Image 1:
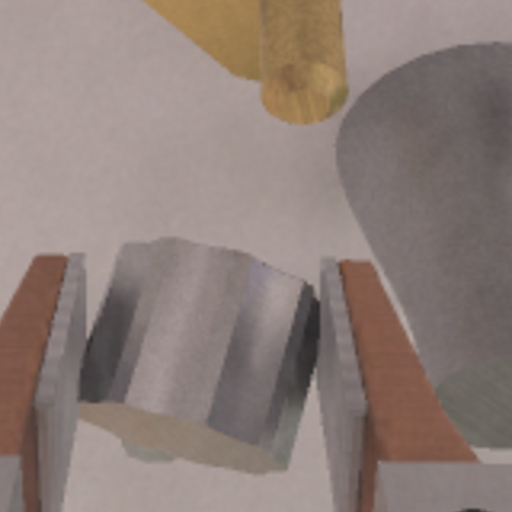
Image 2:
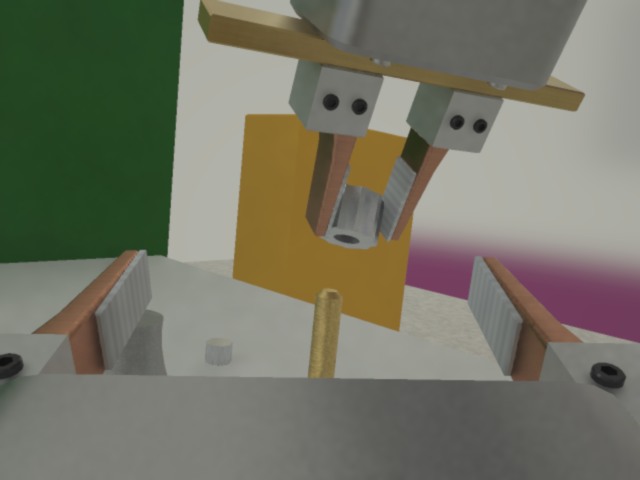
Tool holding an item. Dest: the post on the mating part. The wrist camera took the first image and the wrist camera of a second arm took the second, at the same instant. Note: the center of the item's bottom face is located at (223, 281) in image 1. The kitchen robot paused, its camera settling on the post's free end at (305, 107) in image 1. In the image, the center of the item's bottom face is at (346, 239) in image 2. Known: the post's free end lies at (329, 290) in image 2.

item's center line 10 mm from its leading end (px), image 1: (192, 386)
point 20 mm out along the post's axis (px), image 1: (313, 278)
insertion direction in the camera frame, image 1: [0.01, -0.77, 0.64]
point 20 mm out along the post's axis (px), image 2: (336, 225)
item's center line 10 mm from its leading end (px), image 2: (352, 210)
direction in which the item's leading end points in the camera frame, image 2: [-0.20, 0.94, -0.29]
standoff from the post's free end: 15.1 mm
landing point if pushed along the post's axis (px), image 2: (341, 285)
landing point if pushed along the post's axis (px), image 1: (224, 158)

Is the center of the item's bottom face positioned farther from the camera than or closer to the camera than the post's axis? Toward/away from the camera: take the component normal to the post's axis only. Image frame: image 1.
farther

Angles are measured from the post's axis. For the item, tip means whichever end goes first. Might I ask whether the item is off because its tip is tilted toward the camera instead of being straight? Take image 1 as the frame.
Yes

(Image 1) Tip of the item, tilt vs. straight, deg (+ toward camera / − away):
18.7°

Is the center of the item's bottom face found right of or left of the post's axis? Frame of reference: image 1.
left

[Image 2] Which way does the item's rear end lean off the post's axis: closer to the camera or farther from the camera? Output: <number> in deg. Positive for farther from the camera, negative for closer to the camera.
24.0

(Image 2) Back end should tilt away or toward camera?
toward
